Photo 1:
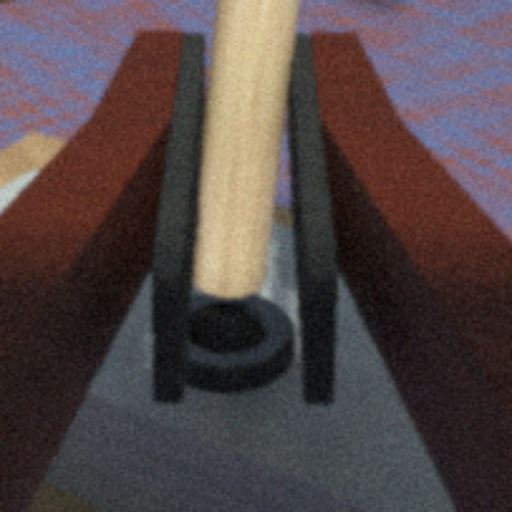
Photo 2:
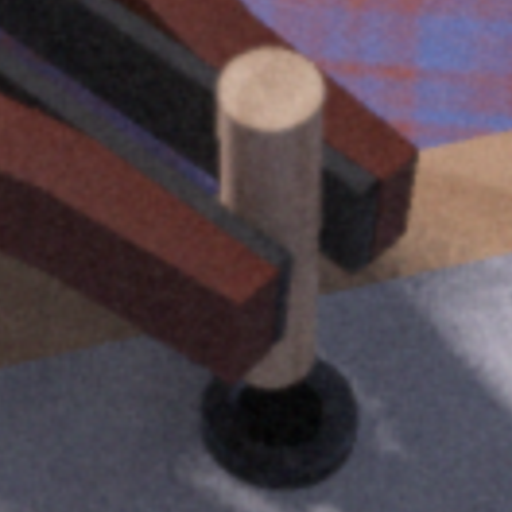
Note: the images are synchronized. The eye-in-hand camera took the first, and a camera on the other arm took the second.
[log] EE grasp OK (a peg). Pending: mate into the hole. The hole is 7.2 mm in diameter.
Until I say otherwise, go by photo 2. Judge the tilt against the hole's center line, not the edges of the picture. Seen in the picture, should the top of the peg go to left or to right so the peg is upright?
right
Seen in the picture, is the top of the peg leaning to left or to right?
left
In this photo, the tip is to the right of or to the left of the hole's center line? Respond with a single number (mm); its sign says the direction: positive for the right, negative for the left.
-1.2
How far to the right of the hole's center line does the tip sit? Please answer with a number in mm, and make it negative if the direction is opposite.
-1.2
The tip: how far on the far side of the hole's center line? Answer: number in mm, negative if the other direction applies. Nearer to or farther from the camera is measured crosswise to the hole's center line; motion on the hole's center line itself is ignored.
+0.9
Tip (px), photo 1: [226, 275]
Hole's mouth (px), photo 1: [226, 326]
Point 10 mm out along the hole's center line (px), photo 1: [226, 229]
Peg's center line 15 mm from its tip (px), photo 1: [244, 121]
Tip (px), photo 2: [270, 349]
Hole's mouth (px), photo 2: [279, 407]
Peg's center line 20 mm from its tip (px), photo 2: [270, 198]
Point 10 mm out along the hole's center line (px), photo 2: [288, 331]
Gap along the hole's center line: 6.3 mm
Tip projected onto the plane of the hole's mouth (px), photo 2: [265, 396]
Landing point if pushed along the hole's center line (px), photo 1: [226, 336]
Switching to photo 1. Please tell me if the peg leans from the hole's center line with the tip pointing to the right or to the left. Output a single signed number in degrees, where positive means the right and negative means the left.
-6
